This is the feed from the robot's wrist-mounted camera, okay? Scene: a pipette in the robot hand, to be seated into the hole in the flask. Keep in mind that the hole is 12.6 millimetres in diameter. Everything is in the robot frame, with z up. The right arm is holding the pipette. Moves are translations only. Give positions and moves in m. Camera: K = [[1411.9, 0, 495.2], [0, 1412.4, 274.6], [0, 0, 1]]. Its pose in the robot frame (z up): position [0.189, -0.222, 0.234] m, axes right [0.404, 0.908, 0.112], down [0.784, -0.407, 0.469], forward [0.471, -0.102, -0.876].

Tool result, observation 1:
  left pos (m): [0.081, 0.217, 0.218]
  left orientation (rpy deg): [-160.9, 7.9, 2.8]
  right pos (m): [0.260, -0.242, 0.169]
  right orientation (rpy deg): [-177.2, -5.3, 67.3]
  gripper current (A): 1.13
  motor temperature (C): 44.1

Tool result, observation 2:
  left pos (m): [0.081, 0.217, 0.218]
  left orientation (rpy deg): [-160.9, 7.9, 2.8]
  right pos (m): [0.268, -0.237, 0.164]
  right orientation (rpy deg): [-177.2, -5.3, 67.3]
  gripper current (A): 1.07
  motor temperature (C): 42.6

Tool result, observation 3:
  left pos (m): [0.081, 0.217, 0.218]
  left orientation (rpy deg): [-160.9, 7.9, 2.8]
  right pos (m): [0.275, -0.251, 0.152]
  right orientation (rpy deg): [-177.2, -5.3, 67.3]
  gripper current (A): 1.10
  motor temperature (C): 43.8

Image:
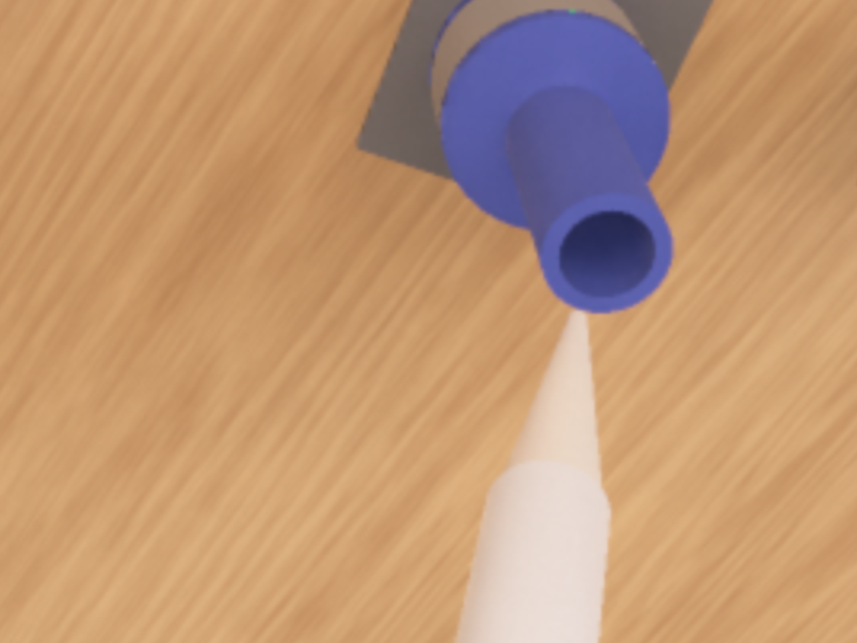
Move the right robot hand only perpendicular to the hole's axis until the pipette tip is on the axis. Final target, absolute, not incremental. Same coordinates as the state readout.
[0.271, -0.244, 0.152]
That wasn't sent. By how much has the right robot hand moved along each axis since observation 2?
[0.007, -0.014, -0.012]
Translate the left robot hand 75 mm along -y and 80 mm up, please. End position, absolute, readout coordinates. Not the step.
[0.081, 0.142, 0.298]
